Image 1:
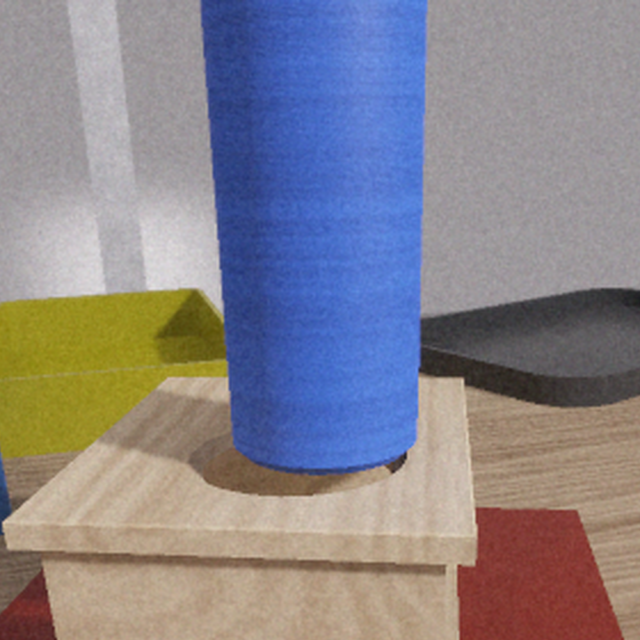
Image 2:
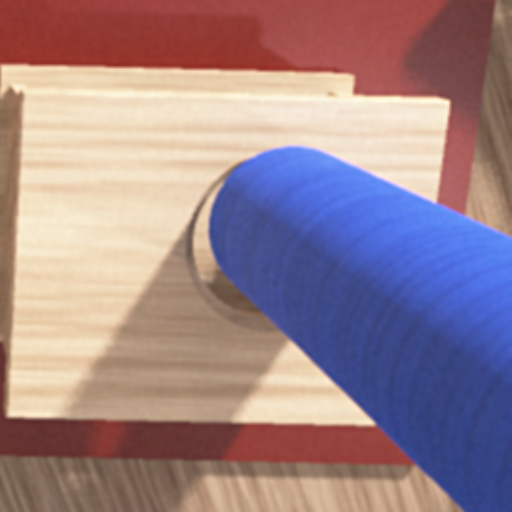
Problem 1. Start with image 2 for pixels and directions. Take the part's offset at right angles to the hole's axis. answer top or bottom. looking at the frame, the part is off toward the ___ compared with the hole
top
